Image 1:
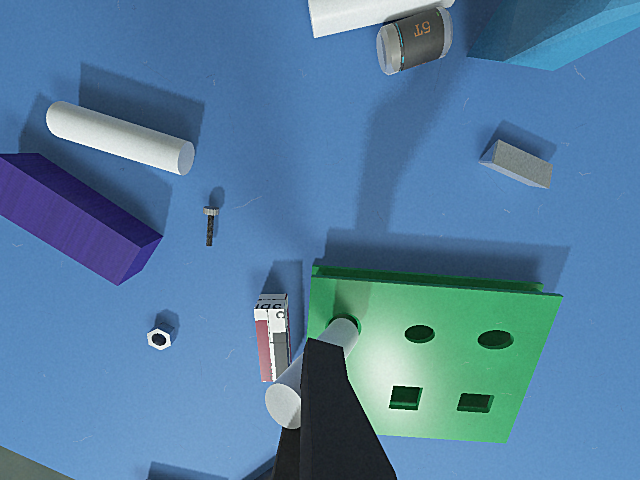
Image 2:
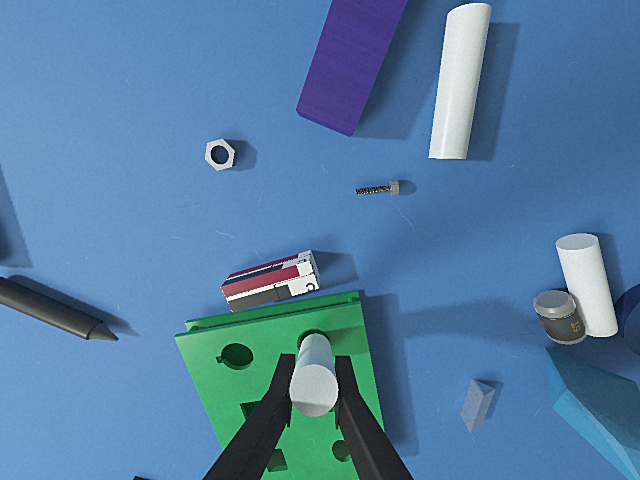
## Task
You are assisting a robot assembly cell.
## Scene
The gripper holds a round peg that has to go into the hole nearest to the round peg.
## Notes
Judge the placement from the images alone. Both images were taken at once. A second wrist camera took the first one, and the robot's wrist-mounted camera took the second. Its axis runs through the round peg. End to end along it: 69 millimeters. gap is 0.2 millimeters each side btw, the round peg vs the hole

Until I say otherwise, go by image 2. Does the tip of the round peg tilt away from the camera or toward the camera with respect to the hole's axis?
away

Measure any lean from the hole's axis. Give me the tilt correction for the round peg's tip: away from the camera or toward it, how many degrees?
Toward the camera, 26°

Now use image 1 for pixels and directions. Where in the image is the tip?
x=343, y=332

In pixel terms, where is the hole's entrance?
x=343, y=328

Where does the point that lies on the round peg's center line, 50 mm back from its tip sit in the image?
x=306, y=378

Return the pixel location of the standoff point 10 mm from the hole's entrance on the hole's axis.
x=344, y=338

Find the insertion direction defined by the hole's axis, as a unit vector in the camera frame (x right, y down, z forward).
[0.01, -0.30, 0.95]

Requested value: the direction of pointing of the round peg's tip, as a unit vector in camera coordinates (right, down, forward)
[0.43, -0.14, 0.89]

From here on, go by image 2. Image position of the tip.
x=315, y=349

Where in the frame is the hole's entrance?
x=314, y=343

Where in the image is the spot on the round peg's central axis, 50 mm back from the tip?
x=314, y=374

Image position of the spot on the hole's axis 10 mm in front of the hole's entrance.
x=314, y=353

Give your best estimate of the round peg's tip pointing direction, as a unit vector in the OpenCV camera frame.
[0.00, 0.15, 0.99]

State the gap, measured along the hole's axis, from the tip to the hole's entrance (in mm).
6 mm

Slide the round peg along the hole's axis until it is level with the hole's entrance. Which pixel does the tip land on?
x=315, y=343

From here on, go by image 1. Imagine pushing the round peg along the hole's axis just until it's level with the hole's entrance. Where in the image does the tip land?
x=343, y=327
